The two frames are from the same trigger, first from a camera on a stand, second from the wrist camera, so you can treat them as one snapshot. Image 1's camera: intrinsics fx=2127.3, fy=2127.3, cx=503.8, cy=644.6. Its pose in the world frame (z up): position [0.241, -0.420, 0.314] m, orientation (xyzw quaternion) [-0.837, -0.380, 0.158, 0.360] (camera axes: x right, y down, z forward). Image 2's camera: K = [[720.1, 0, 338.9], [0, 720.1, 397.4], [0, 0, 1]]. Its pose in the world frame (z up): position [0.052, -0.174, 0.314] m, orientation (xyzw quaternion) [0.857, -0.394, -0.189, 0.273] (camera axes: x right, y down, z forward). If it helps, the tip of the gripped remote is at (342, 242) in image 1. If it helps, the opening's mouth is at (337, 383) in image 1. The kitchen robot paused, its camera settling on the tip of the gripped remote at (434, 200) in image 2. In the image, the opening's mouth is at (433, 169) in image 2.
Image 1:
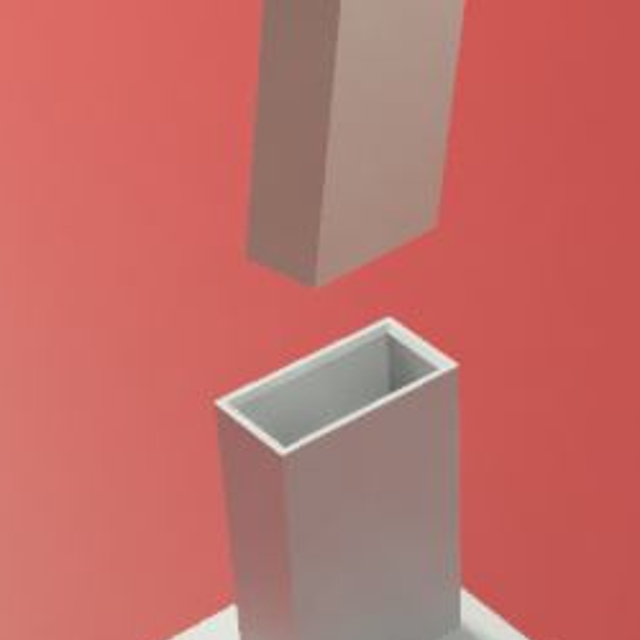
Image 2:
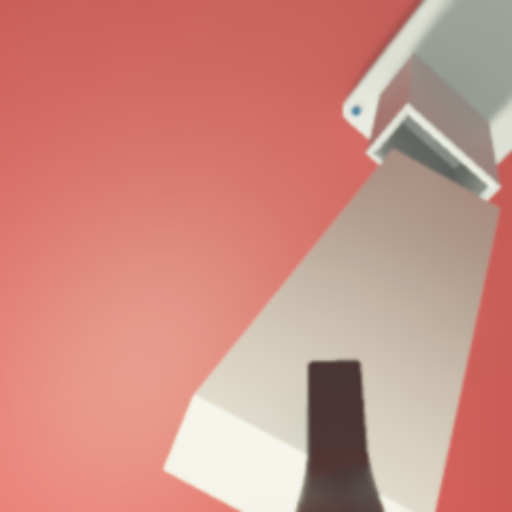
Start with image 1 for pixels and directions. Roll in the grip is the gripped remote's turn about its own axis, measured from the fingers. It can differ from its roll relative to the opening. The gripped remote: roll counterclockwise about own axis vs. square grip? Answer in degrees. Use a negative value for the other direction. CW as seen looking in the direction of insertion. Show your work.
Across its tip, its midline runs from (308, 227) to (377, 257)
Square in the fingers, that would run from (301, 233) to (384, 250)
So it's rolled about 23° clockwise
So: -23

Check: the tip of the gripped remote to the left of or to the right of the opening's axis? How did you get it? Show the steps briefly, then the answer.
Tip at (342, 242), opening at (337, 383)
Gap along the axis ≈ 30.7 mm
Pushed straight in, it lands at (350, 385)
Its miss has a component of 12.5 px right
Scale that way ≈ 5.47 px/mm
Offset = 12.5 / 5.47 = 2.3 mm
So: right

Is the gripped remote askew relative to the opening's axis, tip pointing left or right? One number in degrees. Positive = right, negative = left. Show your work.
Tip at (342, 242)
30 mm back along its center line: (359, 77)
If it were straight, that would be at (334, 85)
The difference has a component of 25.1 px right
At about 6.11 px/mm, that's 25.1 / 6.11 = 4.1 mm
Its tail end leans asin(4.1 / 30) = 8° that way, so its tip points left
So: -8

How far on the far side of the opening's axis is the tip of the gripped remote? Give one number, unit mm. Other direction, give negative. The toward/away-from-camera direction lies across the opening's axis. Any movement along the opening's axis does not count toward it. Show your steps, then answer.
Image 1: tip at (342, 242), opening at (337, 383)
Image 2: tip at (434, 200), opening at (433, 169)
Let g be the gap along the axis, d the offset away from image 1's camera, and s the offset to the right in image 1
s ≈ 2.3 mm
In image 1 it looks 24.2 mm out along the axis: 0.8 g + 0.6 d = 24.2
In image 2 it looks 0.4 mm across the axis (right is positive): -0.98 d - 0.2 s = 0.4
Solving: g = 30.9 mm, d = -0.9 mm
So: -0.9

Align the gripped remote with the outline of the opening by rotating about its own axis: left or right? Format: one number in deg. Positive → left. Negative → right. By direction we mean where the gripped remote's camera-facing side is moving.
15

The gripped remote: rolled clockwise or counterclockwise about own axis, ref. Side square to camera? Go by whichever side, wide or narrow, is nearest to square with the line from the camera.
clockwise

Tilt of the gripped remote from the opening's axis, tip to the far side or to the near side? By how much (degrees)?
near side, 6 deg

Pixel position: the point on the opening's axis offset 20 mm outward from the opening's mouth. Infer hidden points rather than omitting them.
(332, 292)

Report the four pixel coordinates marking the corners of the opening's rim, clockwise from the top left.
(233, 403), (387, 327), (439, 364), (284, 443)

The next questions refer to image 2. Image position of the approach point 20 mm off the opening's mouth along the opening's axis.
(433, 193)

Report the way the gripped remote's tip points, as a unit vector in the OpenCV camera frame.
[0.25, -0.52, 0.82]

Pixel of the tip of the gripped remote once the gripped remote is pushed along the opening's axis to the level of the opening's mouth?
(434, 162)
